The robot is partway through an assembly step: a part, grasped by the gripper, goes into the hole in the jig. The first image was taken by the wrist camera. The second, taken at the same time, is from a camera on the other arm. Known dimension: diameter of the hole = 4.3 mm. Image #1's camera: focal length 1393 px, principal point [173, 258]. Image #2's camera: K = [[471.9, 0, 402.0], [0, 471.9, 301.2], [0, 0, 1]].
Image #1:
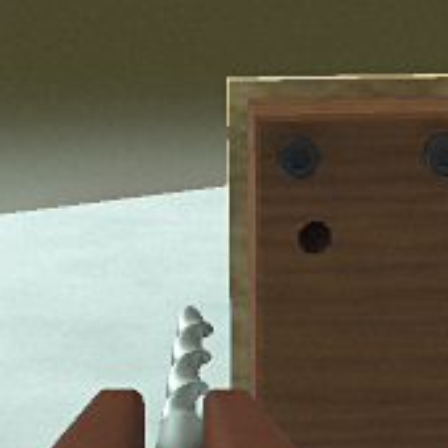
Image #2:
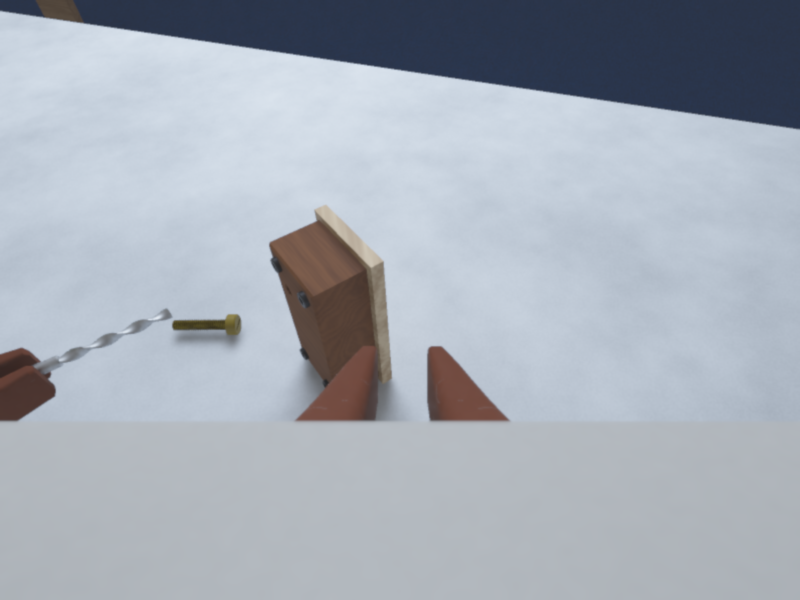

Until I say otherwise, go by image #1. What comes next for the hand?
Swing the part's tail end 3° to the right, pivoting on its leading end. Move the part 0.016 m to the right and 0.001 m toward the top of the picture. Then slide it straight in.

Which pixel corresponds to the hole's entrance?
[315, 237]

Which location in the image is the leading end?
[195, 321]

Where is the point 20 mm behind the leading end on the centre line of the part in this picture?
[189, 377]

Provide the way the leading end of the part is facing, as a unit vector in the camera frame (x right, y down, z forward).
[0.05, -0.22, 0.97]

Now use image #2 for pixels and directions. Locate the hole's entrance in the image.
[288, 290]

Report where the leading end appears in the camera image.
[170, 312]

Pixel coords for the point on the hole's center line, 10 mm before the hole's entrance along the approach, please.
[262, 303]

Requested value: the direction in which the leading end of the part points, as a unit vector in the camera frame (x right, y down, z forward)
[0.84, -0.43, 0.34]

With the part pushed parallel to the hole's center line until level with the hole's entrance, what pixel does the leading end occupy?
[268, 266]

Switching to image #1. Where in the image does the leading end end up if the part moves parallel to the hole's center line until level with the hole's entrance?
[191, 248]

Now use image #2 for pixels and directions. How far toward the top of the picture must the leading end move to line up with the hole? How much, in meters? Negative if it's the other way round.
-0.011

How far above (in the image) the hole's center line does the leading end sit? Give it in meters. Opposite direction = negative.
0.011

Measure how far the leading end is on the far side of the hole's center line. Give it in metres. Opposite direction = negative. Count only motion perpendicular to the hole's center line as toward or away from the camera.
0.012

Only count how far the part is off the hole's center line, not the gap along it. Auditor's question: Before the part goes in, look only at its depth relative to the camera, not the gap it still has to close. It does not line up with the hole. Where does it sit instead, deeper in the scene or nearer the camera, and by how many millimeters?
Deeper in the scene, 12 mm

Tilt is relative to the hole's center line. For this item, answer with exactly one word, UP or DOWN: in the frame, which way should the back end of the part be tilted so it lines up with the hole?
DOWN

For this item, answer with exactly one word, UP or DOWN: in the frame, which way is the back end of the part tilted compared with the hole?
UP
